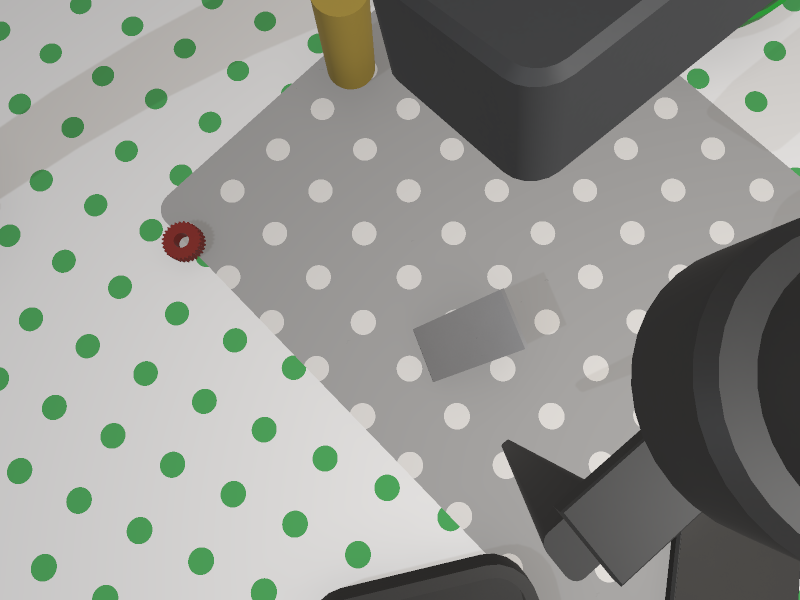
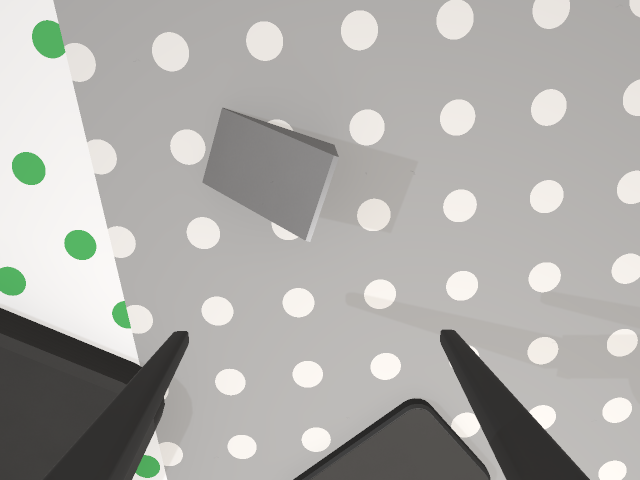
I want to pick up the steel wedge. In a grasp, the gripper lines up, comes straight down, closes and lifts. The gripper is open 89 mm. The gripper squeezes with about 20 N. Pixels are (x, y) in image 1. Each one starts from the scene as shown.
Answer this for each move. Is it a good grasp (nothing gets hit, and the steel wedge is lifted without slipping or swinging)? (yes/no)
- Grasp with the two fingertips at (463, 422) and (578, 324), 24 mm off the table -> no
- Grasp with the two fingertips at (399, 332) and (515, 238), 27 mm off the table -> no
